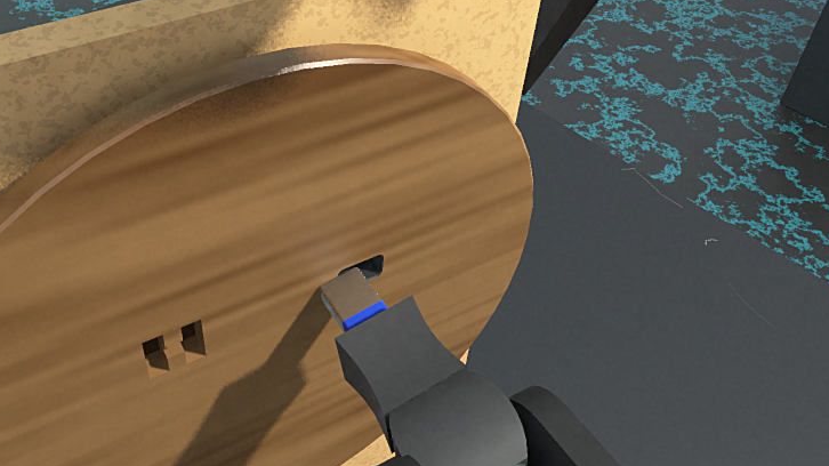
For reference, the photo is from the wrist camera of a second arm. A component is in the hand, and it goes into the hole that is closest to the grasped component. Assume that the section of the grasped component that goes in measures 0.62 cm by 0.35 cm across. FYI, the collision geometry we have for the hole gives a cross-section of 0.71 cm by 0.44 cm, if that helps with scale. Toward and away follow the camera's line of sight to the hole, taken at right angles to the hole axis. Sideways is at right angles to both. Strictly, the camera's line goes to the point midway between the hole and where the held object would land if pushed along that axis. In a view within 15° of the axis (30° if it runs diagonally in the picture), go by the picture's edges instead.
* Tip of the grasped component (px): (339, 283)
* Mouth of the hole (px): (360, 273)
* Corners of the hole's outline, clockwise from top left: (338, 272), (382, 254), (381, 274), (338, 292)
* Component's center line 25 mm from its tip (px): (441, 429)
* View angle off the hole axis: 57 deg
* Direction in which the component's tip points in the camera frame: [-0.47, -0.57, 0.67]
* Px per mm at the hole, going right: 7.1
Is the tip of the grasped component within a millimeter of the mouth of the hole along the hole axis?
Yes
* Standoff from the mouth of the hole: 0.1 mm
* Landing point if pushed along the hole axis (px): (339, 282)
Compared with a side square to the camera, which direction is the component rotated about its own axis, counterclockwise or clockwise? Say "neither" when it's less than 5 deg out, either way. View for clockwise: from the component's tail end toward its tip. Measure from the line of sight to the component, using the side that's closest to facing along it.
Clockwise
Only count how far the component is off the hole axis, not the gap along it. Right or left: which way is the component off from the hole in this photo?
It's off to the left.
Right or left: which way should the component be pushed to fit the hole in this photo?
It should be pushed to the right.
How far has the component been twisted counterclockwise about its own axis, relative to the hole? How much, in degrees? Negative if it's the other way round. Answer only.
10
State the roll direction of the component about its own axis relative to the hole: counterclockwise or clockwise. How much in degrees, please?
Counterclockwise, 10 deg
